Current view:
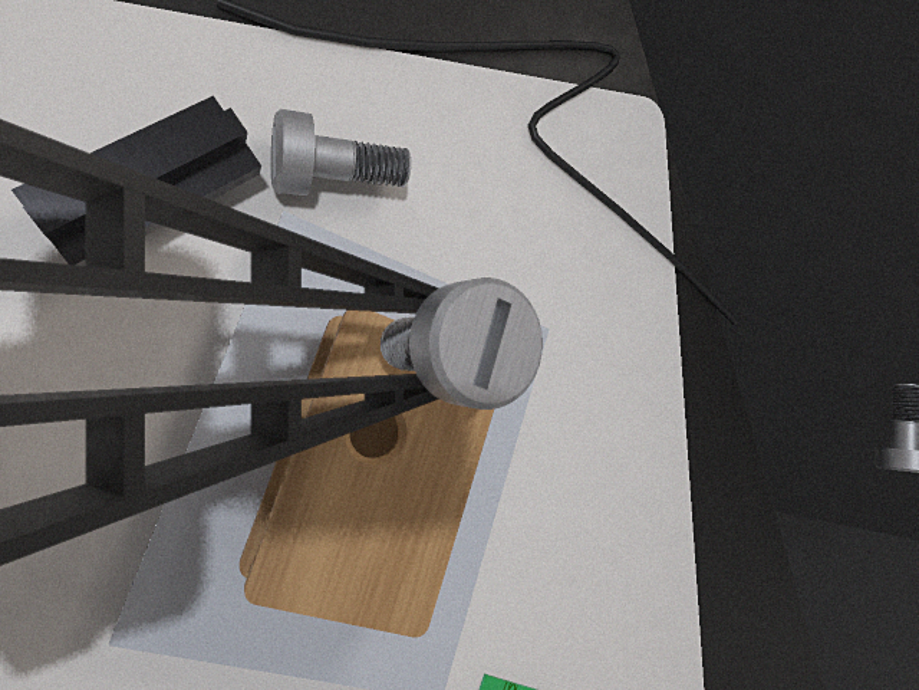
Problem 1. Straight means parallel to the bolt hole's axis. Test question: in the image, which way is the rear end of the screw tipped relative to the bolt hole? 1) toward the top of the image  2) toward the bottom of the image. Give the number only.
2

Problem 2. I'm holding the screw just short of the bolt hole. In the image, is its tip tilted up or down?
Up

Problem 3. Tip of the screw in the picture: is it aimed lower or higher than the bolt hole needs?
higher

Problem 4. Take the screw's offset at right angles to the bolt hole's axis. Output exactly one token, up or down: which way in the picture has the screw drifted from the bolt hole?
up

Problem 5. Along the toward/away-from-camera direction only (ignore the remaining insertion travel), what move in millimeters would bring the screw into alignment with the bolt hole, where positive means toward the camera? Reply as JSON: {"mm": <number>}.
{"mm": 2.7}

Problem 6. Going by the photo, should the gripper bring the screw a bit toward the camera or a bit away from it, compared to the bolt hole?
A bit toward the camera, 2.7 mm.

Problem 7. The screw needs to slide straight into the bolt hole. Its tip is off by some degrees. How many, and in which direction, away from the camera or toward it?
5.1 degrees, toward the camera.

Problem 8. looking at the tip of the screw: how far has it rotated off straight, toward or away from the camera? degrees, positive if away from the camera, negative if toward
-5.1°
